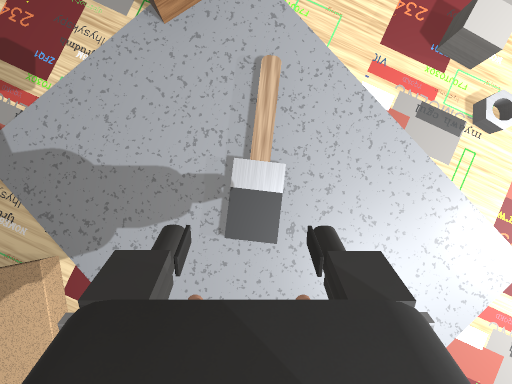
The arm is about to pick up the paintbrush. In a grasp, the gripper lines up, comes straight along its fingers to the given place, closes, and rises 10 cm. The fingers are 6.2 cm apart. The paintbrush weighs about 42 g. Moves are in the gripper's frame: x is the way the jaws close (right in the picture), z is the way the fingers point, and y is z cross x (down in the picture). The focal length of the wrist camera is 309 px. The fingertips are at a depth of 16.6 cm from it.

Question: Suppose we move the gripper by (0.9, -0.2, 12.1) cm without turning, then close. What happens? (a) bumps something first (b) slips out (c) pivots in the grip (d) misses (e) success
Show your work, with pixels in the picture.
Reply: Open fingertips: (224, 164) and (293, 164)
Their height above the table: 0.8 cm
Way in: clear.
The fingers overlap it by 0.8 cm from their tips.
Width at the pads: 4.6 cm
Once gripped, the pads press on it head-on.
Weight: about 42 g
Center of mass: (259, 165)
The pads can hold that.
Answer: e

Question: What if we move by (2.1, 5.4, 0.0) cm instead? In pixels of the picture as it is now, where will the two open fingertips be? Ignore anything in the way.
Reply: (232, 312) and (335, 312)

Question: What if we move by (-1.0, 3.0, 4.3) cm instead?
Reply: (189, 240) and (278, 241)

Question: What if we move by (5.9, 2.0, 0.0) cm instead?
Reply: (297, 265) and (406, 265)

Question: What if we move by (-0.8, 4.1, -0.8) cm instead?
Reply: (178, 304) and (288, 304)

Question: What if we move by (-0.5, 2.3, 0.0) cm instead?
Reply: (184, 269) and (294, 270)

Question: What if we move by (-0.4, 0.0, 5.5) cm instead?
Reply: (198, 194) and (287, 194)

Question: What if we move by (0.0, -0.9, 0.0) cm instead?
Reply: (190, 219) and (308, 219)

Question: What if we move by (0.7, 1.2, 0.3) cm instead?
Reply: (205, 250) and (316, 250)
